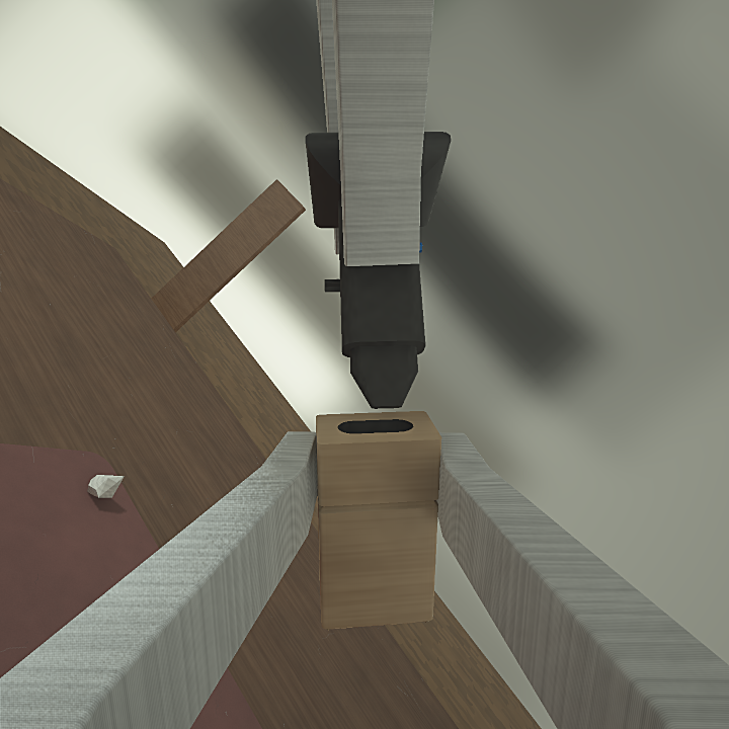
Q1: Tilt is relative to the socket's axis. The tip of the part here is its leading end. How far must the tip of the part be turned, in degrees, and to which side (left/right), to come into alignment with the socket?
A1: 4 degrees, left
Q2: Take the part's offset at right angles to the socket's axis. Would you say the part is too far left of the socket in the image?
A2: No
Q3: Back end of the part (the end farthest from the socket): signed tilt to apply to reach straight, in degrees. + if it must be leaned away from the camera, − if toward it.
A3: -33°
